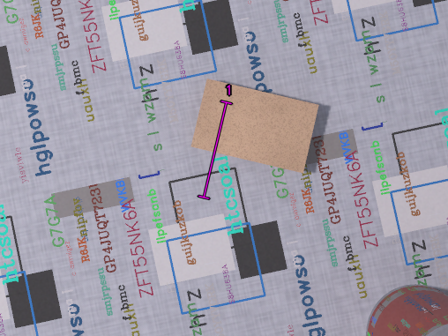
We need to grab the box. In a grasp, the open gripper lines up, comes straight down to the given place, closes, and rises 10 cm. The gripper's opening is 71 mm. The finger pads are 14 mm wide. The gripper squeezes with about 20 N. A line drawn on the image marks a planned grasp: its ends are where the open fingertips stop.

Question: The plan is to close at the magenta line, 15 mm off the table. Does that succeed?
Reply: No
